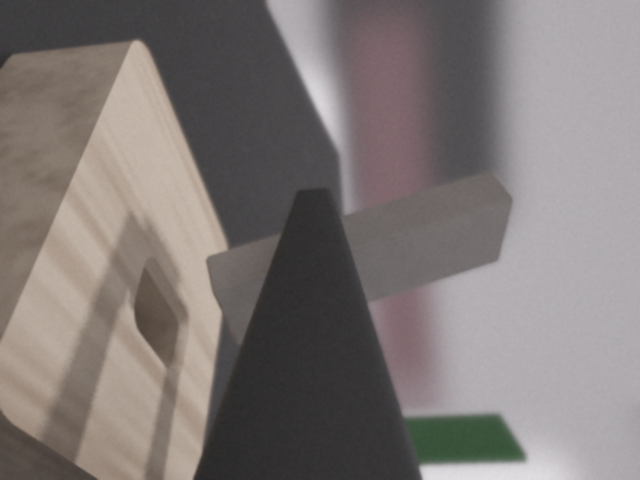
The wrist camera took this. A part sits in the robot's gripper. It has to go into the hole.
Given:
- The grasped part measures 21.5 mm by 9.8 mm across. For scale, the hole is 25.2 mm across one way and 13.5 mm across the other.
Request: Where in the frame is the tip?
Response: [221, 303]
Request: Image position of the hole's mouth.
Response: [165, 319]
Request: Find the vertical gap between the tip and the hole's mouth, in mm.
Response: 14 mm
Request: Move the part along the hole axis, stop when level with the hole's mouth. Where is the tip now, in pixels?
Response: [156, 307]
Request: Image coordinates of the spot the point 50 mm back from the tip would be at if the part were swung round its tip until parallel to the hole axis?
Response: [465, 288]
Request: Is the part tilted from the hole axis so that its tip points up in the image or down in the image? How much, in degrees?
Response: Down, 14°
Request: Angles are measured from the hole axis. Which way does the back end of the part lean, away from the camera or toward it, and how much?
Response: Away from the camera, 10 degrees.
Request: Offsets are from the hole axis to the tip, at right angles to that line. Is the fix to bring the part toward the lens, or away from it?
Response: Away from the lens, 4 mm.
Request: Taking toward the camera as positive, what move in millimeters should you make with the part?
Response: -4 mm
